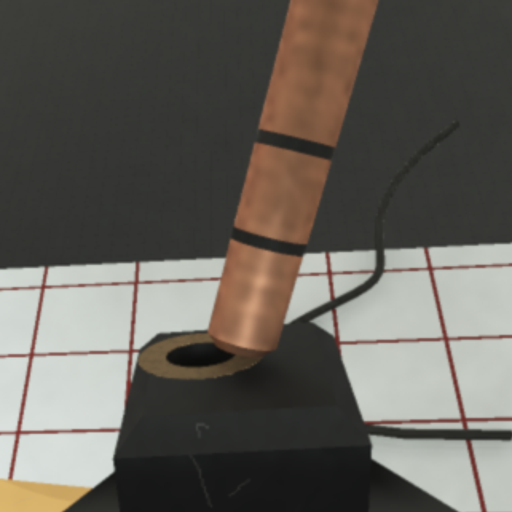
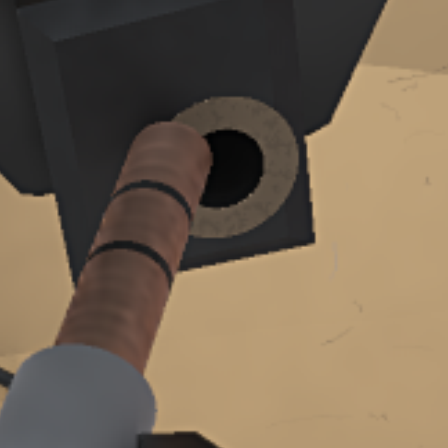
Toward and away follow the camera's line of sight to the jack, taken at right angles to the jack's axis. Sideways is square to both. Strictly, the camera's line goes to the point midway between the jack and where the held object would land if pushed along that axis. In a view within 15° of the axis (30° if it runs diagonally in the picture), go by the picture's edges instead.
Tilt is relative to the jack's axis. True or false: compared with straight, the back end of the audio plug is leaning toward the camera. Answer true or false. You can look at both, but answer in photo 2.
false

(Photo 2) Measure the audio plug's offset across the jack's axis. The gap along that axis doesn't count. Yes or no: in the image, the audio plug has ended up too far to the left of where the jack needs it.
Yes

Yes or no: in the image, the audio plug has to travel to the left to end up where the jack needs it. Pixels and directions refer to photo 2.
No

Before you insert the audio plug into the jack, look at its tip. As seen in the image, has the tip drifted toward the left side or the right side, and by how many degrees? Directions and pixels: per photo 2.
The right side, 18 degrees

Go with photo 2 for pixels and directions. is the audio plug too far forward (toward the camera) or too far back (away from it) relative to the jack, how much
too far forward, 3.4 mm
